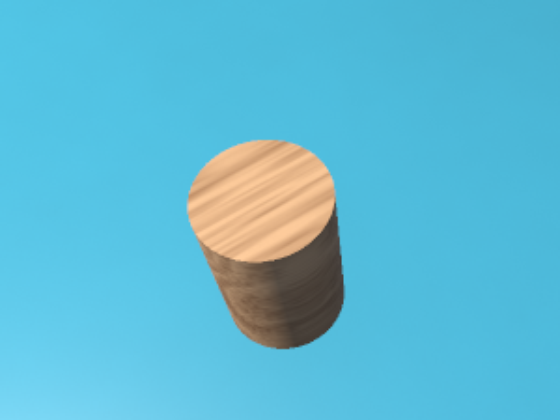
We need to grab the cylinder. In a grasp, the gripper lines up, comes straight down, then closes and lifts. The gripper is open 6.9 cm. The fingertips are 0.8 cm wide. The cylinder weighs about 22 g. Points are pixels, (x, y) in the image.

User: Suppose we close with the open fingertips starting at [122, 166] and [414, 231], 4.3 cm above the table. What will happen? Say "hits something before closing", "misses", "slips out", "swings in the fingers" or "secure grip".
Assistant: secure grip
